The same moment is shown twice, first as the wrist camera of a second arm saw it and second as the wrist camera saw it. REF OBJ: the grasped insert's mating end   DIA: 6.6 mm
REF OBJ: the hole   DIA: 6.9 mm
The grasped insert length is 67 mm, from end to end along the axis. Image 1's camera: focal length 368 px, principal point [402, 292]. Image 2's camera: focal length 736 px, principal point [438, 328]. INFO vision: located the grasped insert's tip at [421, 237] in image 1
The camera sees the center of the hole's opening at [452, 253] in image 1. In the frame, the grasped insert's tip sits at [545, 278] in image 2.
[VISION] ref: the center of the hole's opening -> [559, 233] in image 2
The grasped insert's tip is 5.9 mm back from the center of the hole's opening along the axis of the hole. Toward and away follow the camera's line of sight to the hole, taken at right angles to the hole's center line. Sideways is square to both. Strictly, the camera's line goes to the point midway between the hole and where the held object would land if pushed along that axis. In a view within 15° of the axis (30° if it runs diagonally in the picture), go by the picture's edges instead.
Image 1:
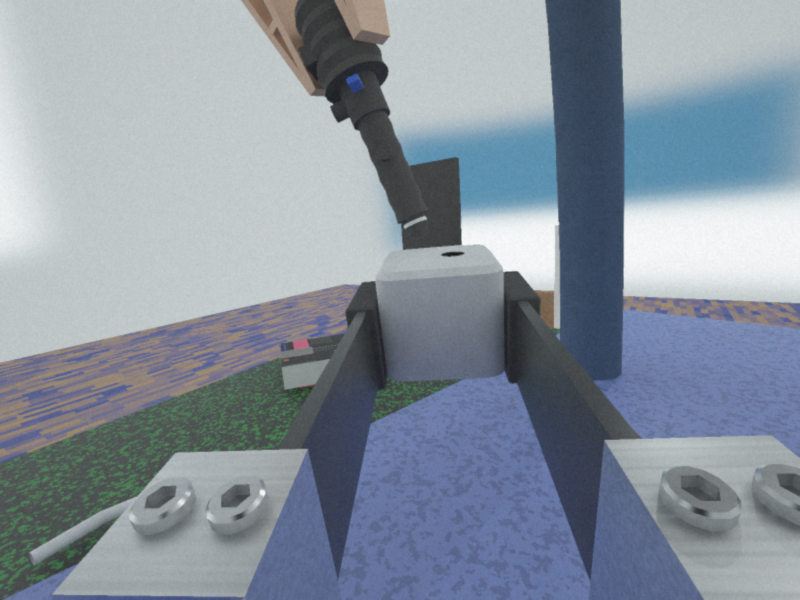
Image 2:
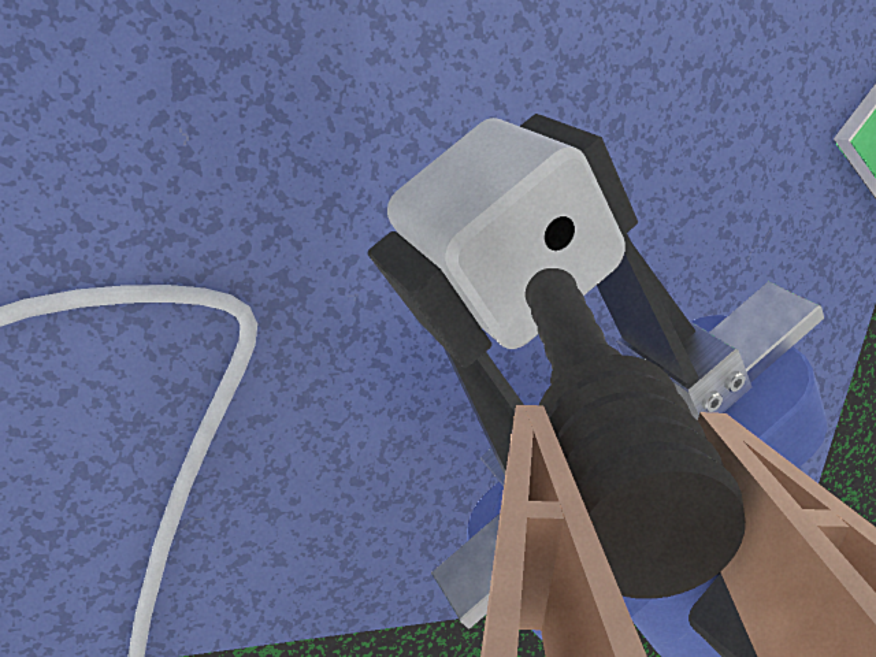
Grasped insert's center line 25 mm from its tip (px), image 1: [386, 153]
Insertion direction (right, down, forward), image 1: [0.10, 0.95, 0.31]
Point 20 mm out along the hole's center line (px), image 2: [625, 270]
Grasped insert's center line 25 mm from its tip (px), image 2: [574, 344]
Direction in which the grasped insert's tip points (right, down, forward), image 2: [-0.05, -0.46, 0.89]
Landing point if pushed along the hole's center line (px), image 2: [528, 267]
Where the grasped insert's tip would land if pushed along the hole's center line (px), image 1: [422, 257]

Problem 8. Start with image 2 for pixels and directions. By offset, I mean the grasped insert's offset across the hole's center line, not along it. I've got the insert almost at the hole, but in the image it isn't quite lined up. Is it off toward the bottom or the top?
bottom

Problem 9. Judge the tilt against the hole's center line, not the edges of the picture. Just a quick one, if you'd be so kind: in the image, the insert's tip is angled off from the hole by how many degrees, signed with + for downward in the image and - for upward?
-12.4°

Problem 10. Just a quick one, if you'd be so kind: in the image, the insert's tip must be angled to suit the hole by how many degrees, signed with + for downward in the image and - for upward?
+12.4°

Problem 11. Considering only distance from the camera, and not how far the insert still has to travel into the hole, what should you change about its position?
Move it farther from the camera

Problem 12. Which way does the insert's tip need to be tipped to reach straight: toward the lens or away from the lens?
Toward the lens, by 18.3°.

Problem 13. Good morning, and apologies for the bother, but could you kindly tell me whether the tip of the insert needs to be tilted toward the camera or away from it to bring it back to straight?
Toward

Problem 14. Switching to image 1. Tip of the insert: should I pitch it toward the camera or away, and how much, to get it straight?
Away, 12.1°

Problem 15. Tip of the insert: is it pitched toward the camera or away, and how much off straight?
Toward, 12.1°
